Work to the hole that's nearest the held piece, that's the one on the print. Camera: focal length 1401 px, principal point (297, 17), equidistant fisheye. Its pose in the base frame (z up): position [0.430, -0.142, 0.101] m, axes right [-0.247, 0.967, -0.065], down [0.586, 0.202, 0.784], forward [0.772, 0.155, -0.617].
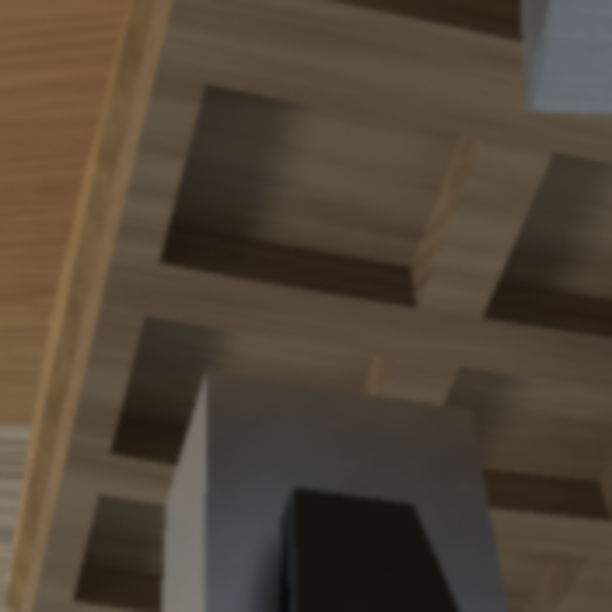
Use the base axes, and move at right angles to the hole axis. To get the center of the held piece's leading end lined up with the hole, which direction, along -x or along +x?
-x
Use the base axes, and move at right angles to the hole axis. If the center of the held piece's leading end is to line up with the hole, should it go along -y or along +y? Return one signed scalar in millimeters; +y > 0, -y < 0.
-0.1
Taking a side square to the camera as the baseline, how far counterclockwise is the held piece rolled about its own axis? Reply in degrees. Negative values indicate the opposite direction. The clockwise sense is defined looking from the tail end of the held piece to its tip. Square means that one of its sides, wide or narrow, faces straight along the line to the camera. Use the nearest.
-18
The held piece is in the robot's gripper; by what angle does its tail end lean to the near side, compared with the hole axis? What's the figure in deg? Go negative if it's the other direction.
0
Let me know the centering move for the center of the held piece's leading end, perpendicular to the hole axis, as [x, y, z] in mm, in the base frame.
[-7.3, -0.1, -3.2]
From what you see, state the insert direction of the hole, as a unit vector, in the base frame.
[0.40, 0.00, -0.92]
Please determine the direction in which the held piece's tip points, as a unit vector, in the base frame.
[0.40, 0.00, -0.92]
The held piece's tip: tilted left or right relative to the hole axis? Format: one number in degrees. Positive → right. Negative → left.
0
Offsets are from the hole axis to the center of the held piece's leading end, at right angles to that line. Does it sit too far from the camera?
Yes.
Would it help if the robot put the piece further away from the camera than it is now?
No
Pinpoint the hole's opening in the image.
(317, 203)
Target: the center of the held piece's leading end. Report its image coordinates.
(314, 457)
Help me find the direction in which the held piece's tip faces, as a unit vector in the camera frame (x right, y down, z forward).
[-0.04, -0.48, 0.87]
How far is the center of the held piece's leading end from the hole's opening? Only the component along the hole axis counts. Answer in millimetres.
32.8 mm
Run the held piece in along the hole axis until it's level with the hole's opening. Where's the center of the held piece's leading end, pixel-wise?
(301, 256)
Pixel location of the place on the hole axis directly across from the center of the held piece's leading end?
(335, 403)
